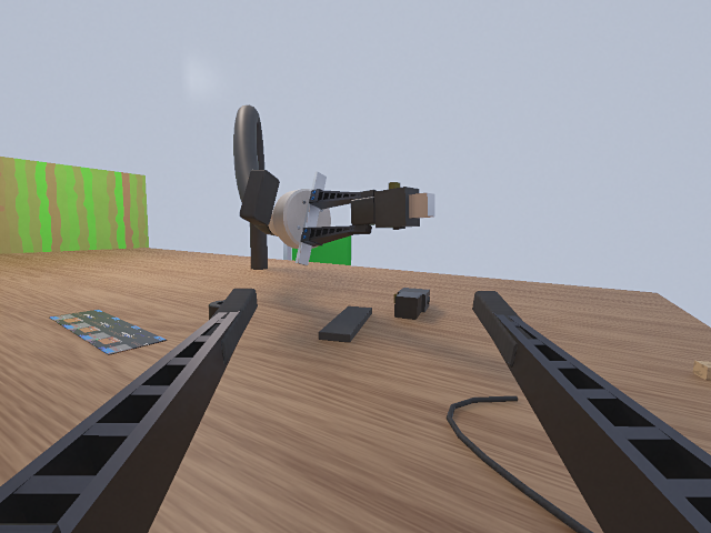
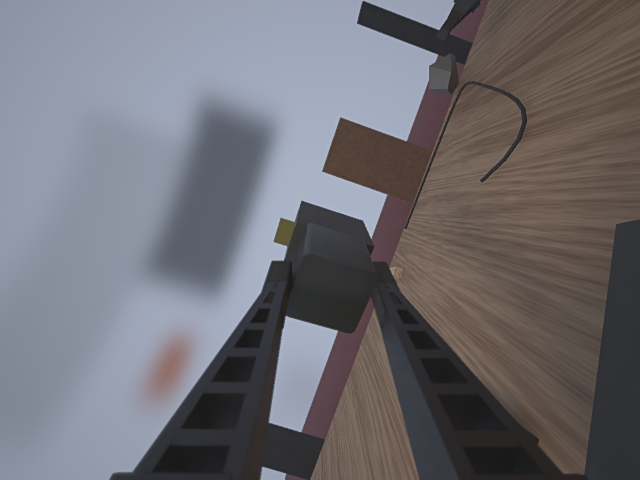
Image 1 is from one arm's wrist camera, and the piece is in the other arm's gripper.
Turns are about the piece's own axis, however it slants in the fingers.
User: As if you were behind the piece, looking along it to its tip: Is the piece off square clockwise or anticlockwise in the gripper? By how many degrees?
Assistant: 17.7 deg clockwise
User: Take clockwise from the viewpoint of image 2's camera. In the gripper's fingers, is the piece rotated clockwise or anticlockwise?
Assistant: Clockwise
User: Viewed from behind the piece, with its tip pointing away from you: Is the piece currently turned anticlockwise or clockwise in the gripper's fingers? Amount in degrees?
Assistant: 17.7 deg clockwise
